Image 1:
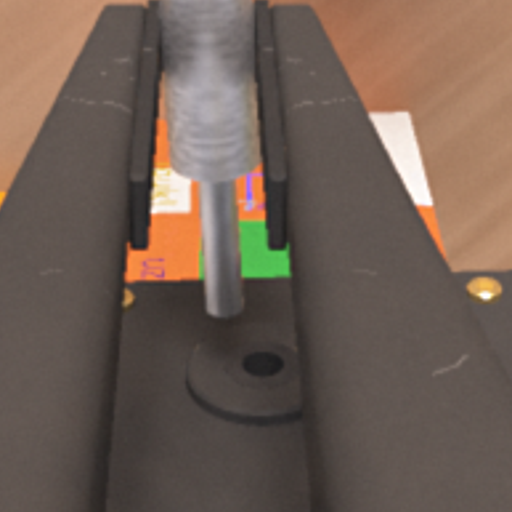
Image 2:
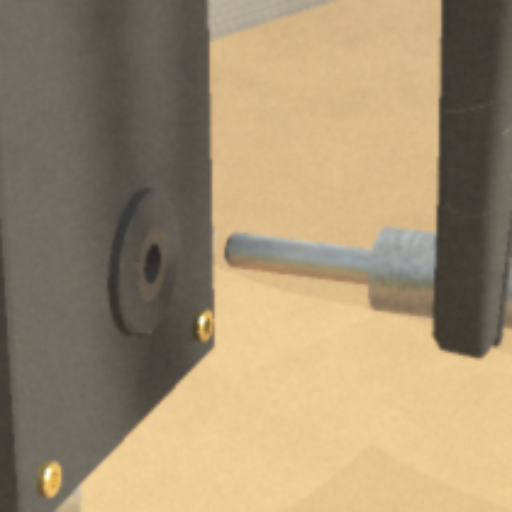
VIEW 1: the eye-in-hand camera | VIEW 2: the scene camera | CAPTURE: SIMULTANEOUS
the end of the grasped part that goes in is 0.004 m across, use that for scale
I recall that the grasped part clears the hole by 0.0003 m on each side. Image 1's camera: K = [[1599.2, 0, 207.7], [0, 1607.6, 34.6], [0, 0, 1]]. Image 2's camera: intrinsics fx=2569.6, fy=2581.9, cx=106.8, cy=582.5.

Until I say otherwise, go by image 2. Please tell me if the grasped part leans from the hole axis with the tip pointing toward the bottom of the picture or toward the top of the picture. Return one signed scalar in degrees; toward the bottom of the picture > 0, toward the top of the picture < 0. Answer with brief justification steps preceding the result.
Tip at (228, 249)
30 mm back along its center line: (486, 282)
If it were straight, that would be at (484, 284)
The difference has a component of 2.7 px toward the top of the picture
At about 9.32 px/mm, that's 2.7 / 9.32 = 0.3 mm
Its back end leans asin(0.3 / 30) = 1° that way, so its tip points toward the bottom of the picture
So: 1

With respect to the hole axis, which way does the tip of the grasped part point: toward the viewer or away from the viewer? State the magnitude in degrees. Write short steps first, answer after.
If it were straight, the grasped part would be seen about 69° from end-on
It's seen about 70° from end-on
Its back end leans 70 - 69 = 1° away from the viewer, so its tip points toward the viewer
So: toward, 1°

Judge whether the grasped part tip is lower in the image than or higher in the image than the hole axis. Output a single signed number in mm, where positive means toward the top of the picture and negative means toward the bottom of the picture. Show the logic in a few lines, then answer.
Tip at (228, 249), hole at (152, 263)
Gap along the axis ≈ 7.8 mm
Pushed straight in, it lands at (165, 240)
Its miss has a component of 25.4 px toward the top of the picture
Scale that way ≈ 8.9 px/mm
Offset = 25.4 / 8.9 = 2.9 mm
So: 2.9

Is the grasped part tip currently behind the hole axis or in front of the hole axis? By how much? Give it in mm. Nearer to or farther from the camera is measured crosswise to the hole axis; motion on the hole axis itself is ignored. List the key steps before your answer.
Image 2: tip at (228, 249), hole at (152, 263)
Image 1: tip at (225, 311), hole at (262, 364)
Let g be the gap along the axis, d the offset away from image 2's camera, and s the offset downward in image 2
s ≈ -2.9 mm
In image 2 it looks 8.3 mm out along the axis: 0.92 g + 0.38 d = 8.3
In image 1 it looks -3.8 mm across the axis (right is positive): -0.92 d + 0.4 s = -3.8
Solving: g = 7.8 mm, d = 2.9 mm
So: behind, 2.9 mm
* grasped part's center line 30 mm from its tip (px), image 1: (208, 50)
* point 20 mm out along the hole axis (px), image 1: (259, 202)
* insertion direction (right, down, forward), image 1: [0.03, 0.91, 0.41]
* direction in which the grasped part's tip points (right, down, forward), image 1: [0.06, 0.91, 0.41]
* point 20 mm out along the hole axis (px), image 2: (317, 287)
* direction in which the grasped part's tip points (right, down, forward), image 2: [-0.92, -0.17, 0.36]
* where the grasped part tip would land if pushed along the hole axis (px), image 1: (227, 373)
